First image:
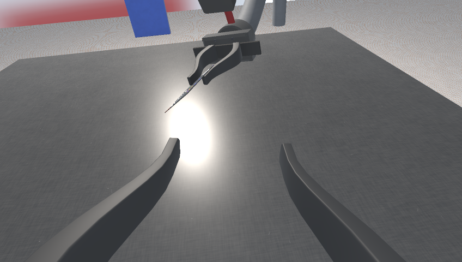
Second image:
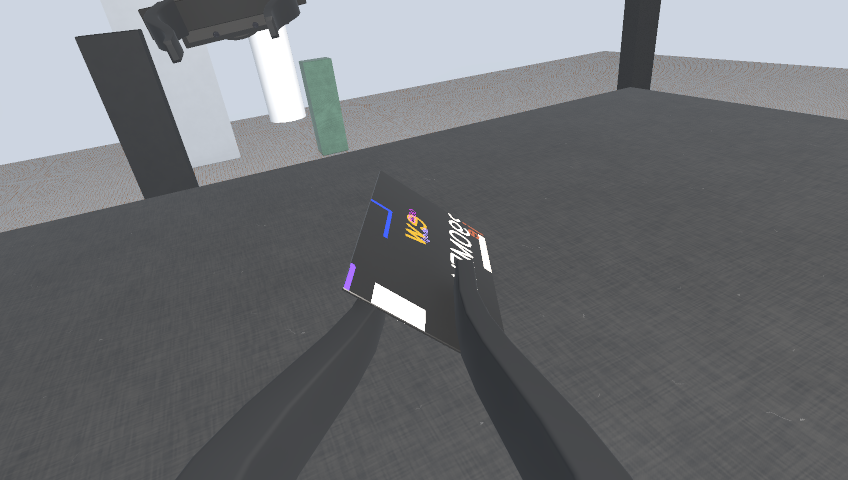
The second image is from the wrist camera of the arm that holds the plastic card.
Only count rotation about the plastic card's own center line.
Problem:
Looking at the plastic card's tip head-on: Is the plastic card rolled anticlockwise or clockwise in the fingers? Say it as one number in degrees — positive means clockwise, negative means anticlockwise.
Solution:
-31
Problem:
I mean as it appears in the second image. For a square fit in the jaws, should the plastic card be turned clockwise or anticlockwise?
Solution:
Anticlockwise
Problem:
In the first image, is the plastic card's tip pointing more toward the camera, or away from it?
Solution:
Toward
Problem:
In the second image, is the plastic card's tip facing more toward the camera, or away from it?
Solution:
Away
